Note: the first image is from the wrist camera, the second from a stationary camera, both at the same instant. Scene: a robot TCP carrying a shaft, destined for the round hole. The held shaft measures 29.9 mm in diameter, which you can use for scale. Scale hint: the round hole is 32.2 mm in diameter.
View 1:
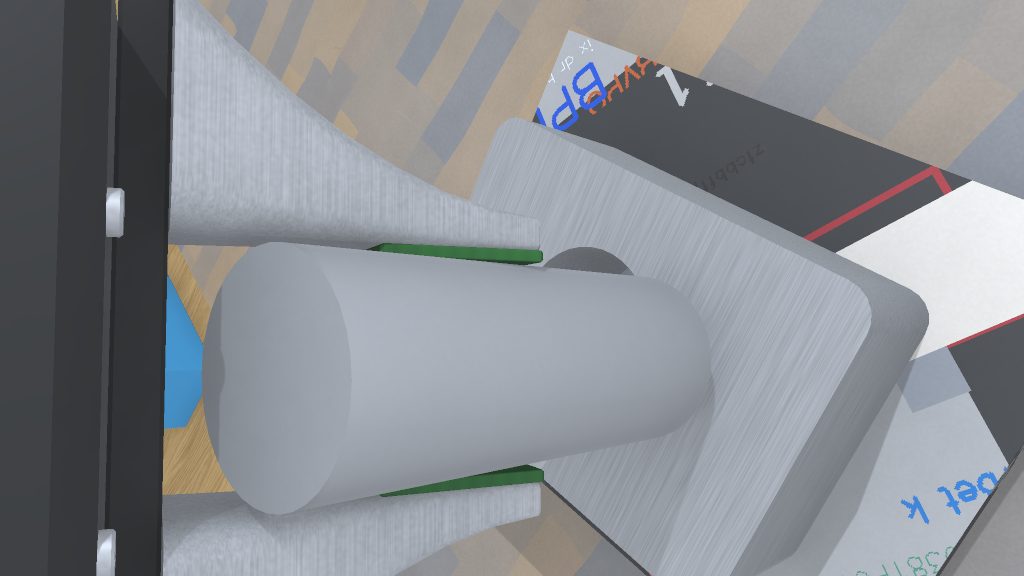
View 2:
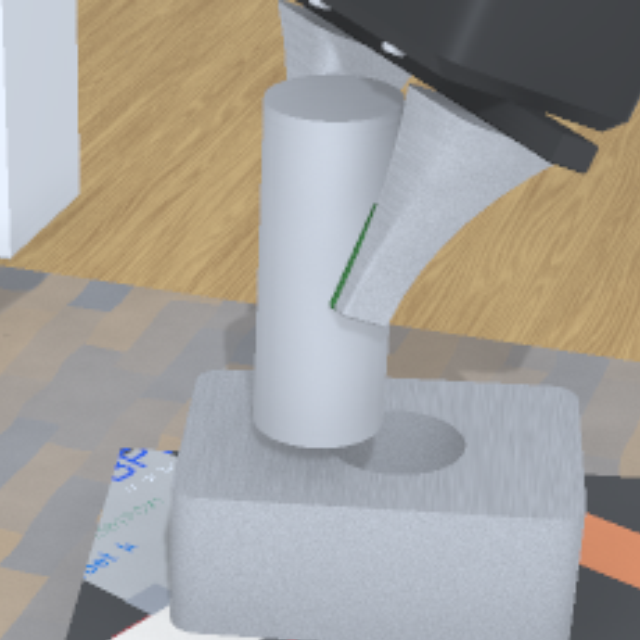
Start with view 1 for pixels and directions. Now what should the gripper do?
Move the shaft 0.007 m toward the top of the picture and 0.017 m to the far side. Then push it straight in.
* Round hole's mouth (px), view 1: (581, 324)
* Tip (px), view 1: (636, 357)
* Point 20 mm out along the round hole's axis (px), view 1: (517, 323)
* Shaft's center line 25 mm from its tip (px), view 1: (553, 361)
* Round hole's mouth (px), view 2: (395, 441)
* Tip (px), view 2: (317, 417)
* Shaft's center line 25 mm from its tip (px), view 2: (322, 318)
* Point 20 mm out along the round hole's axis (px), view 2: (401, 364)
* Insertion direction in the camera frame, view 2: [0.03, 0.83, 0.56]
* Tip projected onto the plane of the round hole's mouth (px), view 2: (316, 443)
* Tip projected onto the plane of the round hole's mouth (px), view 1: (655, 356)

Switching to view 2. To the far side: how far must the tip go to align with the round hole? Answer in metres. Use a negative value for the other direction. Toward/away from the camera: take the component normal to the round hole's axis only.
0.003

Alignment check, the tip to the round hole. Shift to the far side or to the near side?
Far side
